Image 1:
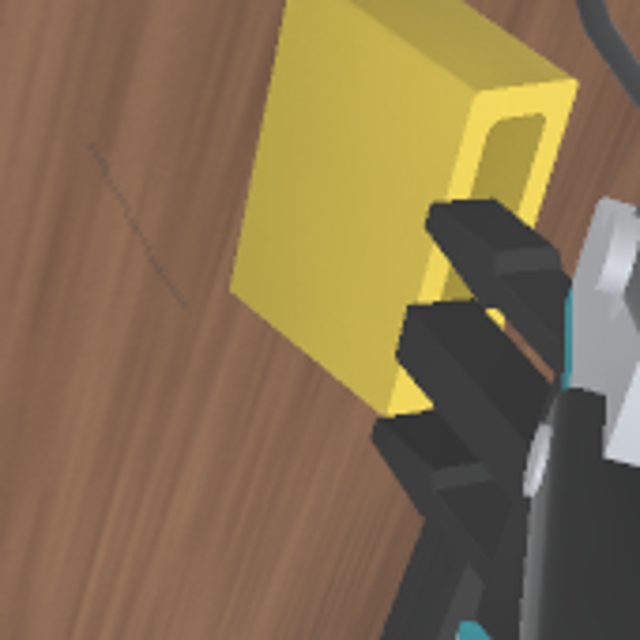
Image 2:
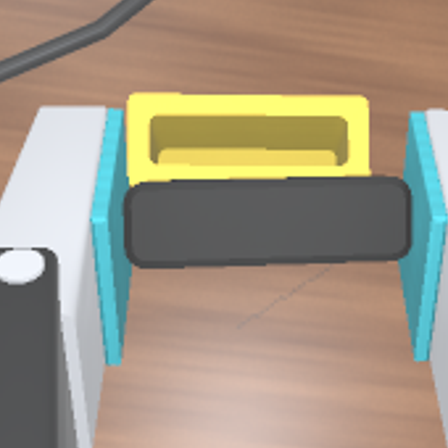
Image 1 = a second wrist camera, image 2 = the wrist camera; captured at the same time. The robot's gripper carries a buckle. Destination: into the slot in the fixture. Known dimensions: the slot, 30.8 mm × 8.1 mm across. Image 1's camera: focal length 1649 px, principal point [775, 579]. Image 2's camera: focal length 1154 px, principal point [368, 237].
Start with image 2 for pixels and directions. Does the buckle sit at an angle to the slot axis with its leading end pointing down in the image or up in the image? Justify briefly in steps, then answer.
Leading end at [259, 210]
30 mm back along its center line: [268, 219]
If it were straight, that would be at [264, 163]
The difference has a component of 54.8 px down in the image
At about 7.96 px/mm, that's 54.8 / 7.96 = 6.9 mm
Its tail end leans asin(6.9 / 30) = 13° that way, so its leading end points up in the image
=> up
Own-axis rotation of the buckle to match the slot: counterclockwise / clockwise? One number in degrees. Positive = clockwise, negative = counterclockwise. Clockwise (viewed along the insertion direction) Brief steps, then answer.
Across its leading end, its midline runs from [167, 212] to [348, 207]
Matched to the slot, that would run from [167, 209] to [348, 210]
So it's rolled about 2° counterclockwise
=> +2
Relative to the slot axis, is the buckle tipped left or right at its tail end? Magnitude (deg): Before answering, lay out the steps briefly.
Leading end at [259, 210]
30 mm back along its center line: [268, 219]
If it were straight, that would be at [264, 163]
The difference has a component of 5.0 px right
At about 8.16 px/mm, that's 5.0 / 8.16 = 0.6 mm
Its tail end leans asin(0.6 / 30) = 1° that way, so its leading end points left
=> 1° right
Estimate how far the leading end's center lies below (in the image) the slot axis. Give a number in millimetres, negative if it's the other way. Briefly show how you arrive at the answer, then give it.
Leading end at [259, 210], slot at [249, 140]
Gap along the axis ≈ 6.3 mm
Pushed straight in, it lands at [258, 217]
Its miss has a component of 77.3 px down in the image
Scale that way ≈ 6.31 px/mm
Offset = 77.3 / 6.31 = 12.3 mm
=> +12.3
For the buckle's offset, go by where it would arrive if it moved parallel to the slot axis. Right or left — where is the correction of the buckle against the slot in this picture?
Left
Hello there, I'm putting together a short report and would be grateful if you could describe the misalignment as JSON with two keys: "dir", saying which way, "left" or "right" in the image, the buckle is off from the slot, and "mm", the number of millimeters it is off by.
{"dir": "right", "mm": 1.5}
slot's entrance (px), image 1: [479, 255]
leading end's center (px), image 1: [431, 324]
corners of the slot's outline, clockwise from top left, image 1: [491, 120], [548, 111], [469, 372], [414, 390]
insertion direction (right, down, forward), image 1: [-0.75, -0.59, 0.30]
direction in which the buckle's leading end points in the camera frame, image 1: [-0.60, -0.66, 0.46]
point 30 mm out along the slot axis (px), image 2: [252, 82]
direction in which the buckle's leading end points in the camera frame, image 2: [-0.13, -0.06, 0.99]
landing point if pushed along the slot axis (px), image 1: [385, 288]
